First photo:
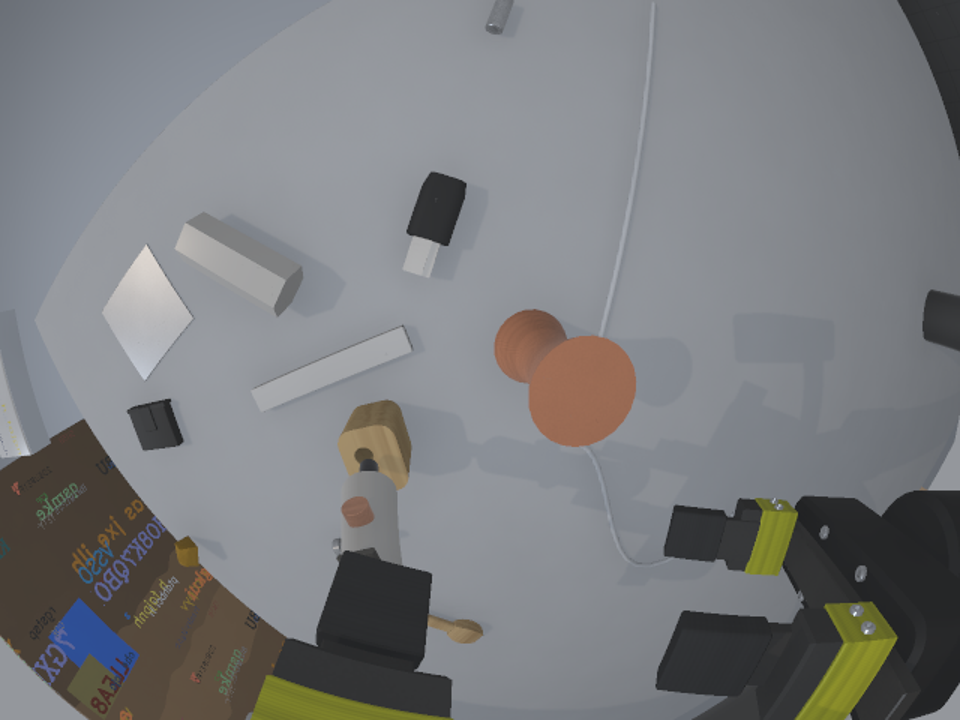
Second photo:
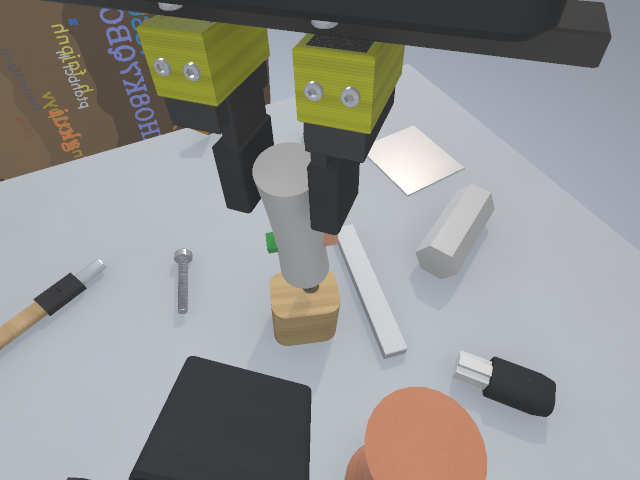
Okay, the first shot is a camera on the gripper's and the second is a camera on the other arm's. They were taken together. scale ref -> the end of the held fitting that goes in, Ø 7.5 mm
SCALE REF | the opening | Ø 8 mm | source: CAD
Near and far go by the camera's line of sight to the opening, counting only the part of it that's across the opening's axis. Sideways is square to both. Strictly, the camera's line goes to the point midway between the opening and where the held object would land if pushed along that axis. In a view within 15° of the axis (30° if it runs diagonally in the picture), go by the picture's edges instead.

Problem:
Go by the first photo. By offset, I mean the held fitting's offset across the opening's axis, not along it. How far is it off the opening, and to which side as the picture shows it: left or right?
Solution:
3 mm to the right

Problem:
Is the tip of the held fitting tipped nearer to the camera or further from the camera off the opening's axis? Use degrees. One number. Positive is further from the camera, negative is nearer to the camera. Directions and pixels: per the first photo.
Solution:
-2
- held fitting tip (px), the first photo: [369, 466]
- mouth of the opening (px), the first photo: [364, 456]
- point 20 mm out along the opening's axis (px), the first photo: [355, 482]
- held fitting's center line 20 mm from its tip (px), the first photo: [369, 497]
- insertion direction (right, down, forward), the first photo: [-0.09, -0.25, 0.96]
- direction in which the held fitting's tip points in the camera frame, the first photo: [-0.23, -0.33, 0.92]
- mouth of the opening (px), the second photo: [310, 285]
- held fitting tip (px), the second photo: [308, 283]
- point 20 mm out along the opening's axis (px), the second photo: [311, 261]
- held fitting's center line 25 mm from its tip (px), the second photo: [303, 257]
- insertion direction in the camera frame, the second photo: [-0.04, 0.62, 0.78]
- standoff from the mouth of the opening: 6 mm
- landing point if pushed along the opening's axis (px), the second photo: [307, 290]
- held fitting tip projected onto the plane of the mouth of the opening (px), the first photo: [371, 458]

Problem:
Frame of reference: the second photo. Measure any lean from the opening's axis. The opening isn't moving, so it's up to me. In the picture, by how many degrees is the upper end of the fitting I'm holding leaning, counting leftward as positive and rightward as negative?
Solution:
5°

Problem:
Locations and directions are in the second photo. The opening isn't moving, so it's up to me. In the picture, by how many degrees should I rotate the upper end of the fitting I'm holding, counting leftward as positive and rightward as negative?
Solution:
-5°
